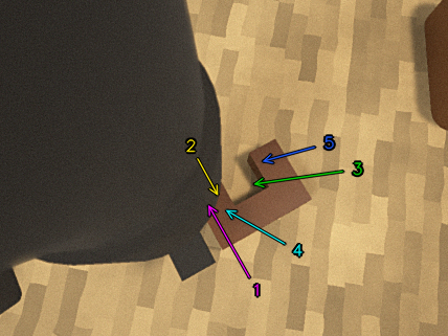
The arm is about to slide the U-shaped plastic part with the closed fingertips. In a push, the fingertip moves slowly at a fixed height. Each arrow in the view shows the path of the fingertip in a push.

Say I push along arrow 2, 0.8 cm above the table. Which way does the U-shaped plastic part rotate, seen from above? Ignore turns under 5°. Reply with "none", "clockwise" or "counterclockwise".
counterclockwise
